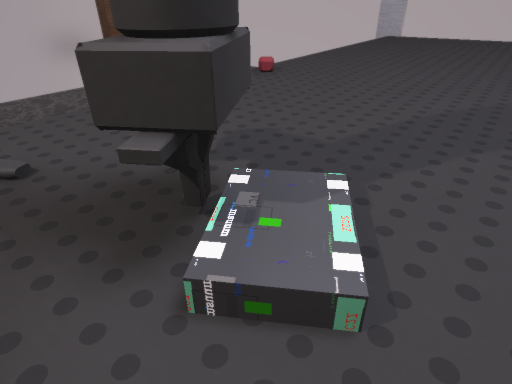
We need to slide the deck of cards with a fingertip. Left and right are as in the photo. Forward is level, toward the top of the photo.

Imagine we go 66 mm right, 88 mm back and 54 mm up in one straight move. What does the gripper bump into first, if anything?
The deck of cards
